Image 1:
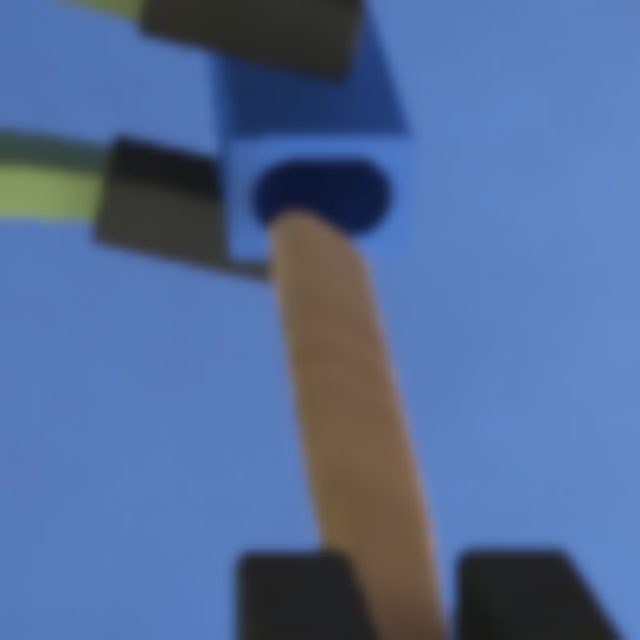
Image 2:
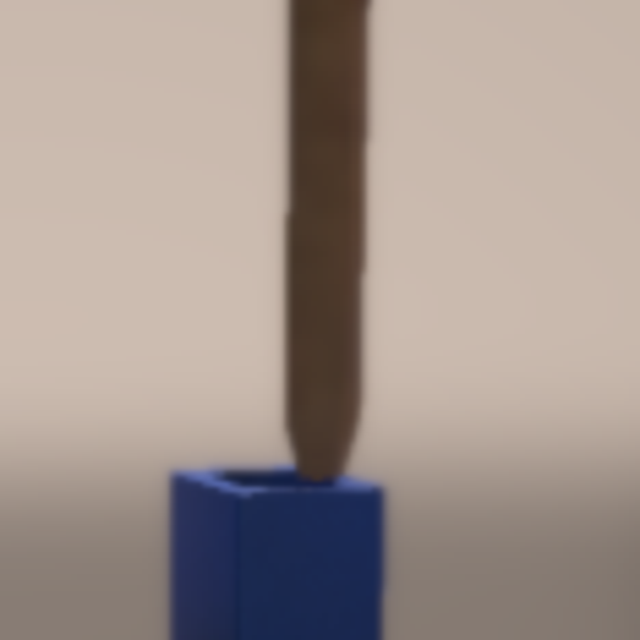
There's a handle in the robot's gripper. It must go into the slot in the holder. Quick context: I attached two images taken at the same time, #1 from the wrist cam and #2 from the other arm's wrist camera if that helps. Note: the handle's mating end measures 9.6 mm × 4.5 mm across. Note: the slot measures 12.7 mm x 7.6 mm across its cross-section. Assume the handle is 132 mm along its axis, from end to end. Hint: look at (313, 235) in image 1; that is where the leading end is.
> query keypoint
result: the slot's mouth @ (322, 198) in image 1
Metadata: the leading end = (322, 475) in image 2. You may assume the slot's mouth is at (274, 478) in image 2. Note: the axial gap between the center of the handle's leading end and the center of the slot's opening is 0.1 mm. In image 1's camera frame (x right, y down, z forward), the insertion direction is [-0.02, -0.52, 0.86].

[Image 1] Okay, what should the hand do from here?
Roll the handle 33 deg counterclockwise, as seen from its back end. Move the handle 1.4 mm right and 3.2 mm toward the camera. Then slide it straight in.
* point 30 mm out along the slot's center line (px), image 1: (351, 331)
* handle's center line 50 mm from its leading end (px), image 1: (365, 484)
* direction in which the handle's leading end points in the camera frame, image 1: [-0.02, -0.52, 0.86]
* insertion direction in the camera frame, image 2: [0.02, 0.97, 0.24]
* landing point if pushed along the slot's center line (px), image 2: (322, 477)
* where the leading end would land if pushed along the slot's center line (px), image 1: (313, 235)
